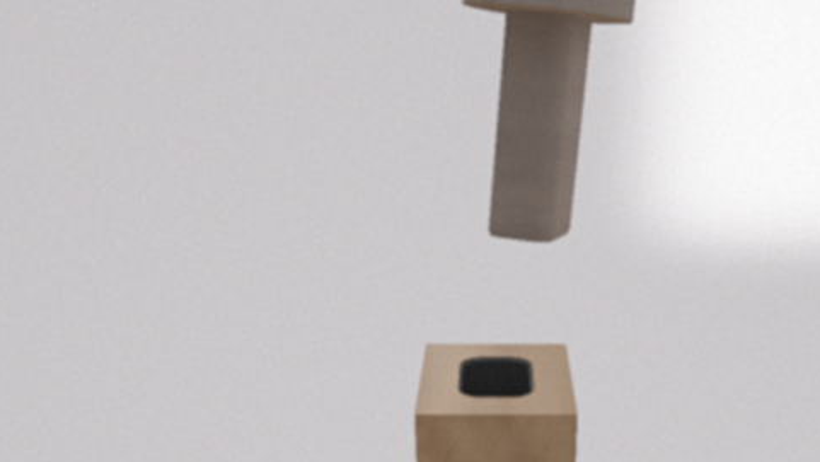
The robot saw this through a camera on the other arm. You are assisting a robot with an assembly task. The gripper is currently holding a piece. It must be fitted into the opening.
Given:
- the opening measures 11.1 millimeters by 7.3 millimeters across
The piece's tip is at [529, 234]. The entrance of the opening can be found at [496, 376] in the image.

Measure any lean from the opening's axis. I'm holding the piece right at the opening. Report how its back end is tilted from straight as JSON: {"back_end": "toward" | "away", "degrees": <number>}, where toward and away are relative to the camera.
{"back_end": "away", "degrees": 6}
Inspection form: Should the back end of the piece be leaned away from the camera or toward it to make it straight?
The back end should be leaned 6° toward the camera.
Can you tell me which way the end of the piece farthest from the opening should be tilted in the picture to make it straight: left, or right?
Left
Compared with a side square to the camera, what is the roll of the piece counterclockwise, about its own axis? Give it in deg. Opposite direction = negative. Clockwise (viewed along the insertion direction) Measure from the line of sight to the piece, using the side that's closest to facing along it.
-14
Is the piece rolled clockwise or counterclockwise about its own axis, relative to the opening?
clockwise
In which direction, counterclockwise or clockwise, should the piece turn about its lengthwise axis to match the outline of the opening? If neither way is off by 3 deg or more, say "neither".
counterclockwise
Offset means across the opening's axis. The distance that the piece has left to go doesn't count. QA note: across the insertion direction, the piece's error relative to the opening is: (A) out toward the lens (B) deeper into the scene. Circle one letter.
A
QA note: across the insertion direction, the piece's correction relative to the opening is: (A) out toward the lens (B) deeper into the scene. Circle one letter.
B
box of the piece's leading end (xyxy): [490, 226, 567, 243]
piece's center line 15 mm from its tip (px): [545, 71]
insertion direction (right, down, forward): [0.00, 0.90, 0.45]
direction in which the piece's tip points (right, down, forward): [-0.08, 0.93, 0.35]
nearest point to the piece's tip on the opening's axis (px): [496, 226]
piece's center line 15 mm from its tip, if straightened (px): [532, 72]
